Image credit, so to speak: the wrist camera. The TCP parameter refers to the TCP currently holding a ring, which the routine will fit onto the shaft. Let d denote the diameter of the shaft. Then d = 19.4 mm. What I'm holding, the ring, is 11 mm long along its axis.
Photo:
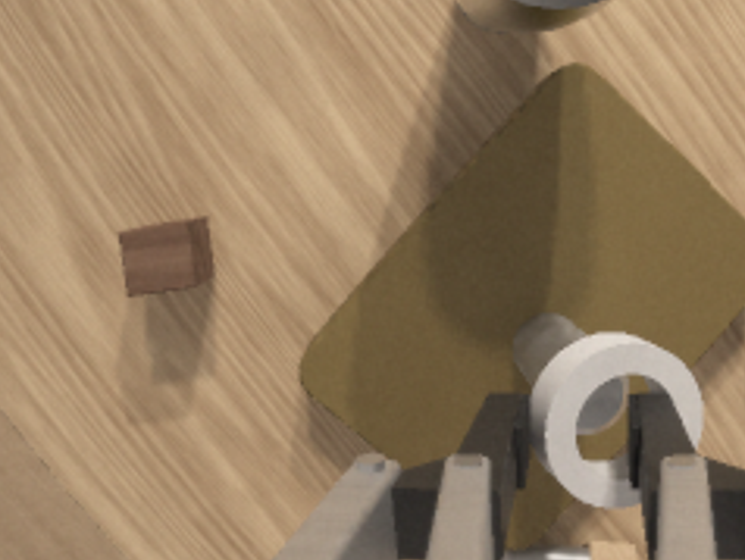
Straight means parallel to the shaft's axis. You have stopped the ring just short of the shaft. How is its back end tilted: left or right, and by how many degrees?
Right, 8.9°
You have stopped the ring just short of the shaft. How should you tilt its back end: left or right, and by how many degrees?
Left, 8.9°
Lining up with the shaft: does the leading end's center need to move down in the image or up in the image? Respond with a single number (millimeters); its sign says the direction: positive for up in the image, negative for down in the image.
0
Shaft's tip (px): (589, 395)
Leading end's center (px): (605, 412)
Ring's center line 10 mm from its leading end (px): (624, 426)
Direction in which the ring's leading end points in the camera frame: [-0.37, -0.18, 0.91]
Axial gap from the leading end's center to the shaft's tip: 14 mm
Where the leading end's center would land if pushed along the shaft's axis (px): (589, 395)
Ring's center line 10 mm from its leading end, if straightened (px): (617, 426)
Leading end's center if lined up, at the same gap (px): (605, 412)
